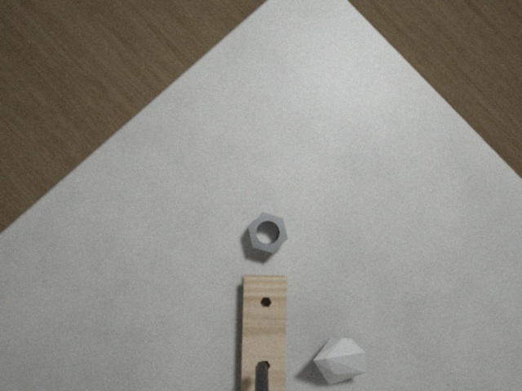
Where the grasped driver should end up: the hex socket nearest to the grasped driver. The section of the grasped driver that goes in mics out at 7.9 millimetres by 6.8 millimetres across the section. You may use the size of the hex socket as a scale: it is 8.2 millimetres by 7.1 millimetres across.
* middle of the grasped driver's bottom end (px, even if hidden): [261, 366]
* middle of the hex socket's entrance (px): [264, 366]
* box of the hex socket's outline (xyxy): [259, 360, 270, 371]
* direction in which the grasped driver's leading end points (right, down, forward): [0.00, 0.00, 1.00]
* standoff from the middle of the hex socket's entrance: 20 mm
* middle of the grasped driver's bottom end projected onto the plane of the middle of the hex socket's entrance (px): [260, 354]
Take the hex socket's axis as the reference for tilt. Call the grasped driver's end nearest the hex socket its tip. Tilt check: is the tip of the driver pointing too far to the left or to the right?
right
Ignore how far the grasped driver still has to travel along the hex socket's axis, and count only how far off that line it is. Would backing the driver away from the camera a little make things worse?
No
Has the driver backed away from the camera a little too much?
No
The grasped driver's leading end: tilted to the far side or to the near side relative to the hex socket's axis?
near side
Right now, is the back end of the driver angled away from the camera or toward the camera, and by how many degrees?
Away from the camera, 4 degrees
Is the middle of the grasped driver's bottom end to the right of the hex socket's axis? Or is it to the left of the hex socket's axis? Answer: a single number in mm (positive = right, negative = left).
-2
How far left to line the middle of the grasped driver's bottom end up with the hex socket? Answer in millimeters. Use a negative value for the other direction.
-2
